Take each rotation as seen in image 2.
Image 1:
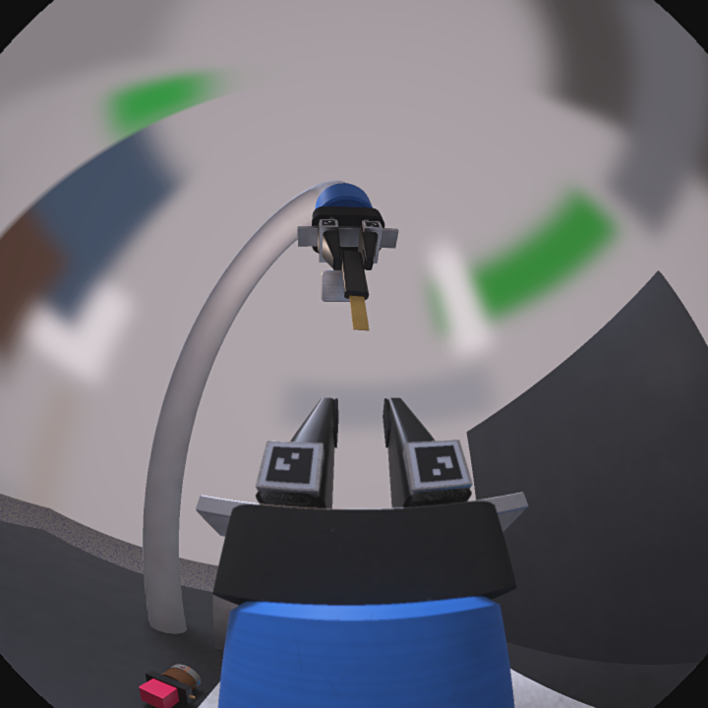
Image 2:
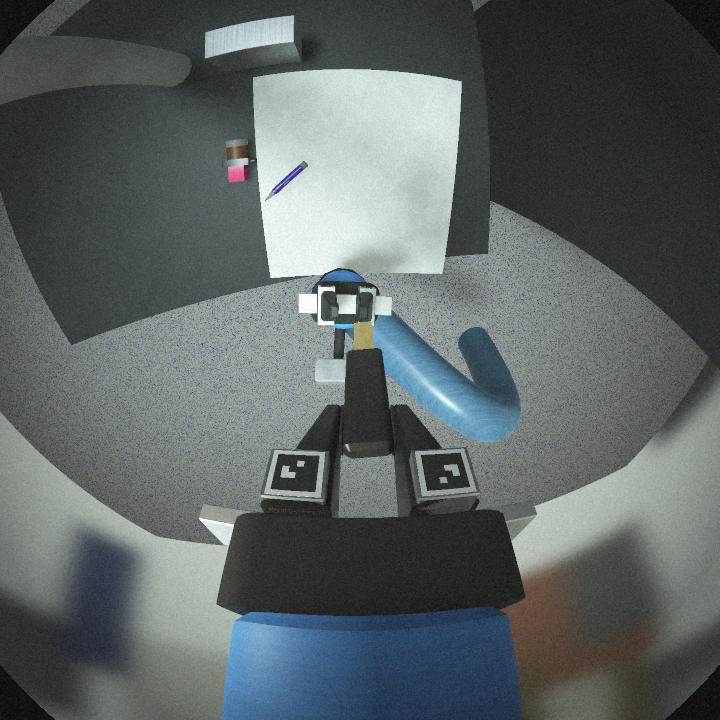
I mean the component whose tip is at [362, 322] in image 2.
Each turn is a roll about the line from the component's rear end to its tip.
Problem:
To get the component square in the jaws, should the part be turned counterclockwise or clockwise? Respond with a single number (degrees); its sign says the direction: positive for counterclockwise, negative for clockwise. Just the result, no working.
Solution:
-5
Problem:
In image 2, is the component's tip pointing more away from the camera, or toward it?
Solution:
away
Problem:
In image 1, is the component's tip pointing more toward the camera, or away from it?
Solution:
toward
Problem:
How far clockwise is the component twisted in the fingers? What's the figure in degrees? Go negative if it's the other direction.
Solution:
-5
